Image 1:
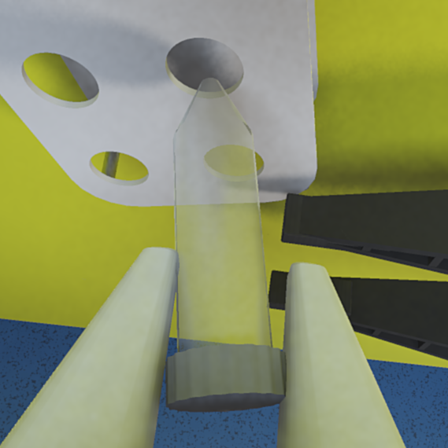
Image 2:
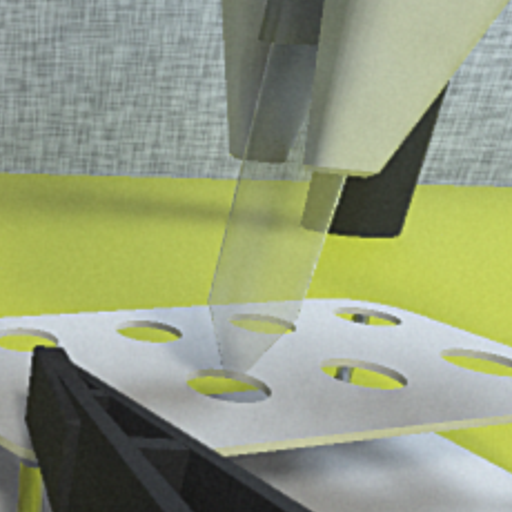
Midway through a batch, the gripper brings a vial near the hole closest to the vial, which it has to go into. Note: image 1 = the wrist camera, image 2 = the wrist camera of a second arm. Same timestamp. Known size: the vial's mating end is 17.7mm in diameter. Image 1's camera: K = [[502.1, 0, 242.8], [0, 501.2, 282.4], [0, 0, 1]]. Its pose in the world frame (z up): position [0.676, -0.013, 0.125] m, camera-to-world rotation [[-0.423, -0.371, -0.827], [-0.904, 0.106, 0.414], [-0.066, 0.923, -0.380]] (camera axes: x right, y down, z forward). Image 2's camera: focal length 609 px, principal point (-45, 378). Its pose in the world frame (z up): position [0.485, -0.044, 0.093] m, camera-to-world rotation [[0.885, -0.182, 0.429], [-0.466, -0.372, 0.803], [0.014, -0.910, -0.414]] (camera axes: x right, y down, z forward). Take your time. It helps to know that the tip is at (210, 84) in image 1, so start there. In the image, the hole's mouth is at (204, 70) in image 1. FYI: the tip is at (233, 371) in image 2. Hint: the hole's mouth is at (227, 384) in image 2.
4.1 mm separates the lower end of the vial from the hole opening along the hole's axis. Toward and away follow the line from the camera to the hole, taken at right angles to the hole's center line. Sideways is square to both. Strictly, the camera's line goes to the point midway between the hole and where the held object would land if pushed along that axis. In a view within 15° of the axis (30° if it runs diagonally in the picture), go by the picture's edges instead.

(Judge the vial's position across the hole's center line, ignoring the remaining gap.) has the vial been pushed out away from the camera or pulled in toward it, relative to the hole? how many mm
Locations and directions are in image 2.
pulled in toward the camera, 1.6 mm

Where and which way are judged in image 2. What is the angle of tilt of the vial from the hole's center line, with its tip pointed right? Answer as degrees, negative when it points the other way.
-3

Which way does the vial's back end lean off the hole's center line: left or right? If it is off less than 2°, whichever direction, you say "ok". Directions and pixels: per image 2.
right

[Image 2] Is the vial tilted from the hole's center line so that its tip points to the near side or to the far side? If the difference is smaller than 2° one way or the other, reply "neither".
far side

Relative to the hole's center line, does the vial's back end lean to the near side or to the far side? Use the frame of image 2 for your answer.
near side

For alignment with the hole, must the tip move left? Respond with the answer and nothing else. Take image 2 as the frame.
yes
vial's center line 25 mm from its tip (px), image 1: (215, 176)
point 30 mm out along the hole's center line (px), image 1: (191, 177)
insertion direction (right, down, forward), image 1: [0.07, -0.92, 0.38]
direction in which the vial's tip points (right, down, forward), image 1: [-0.07, -0.93, 0.37]
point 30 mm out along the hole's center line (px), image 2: (255, 255)
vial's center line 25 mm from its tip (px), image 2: (264, 266)
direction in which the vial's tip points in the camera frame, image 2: [-0.01, 0.85, 0.53]
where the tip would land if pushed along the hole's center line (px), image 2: (229, 388)
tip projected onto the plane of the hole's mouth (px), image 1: (211, 71)
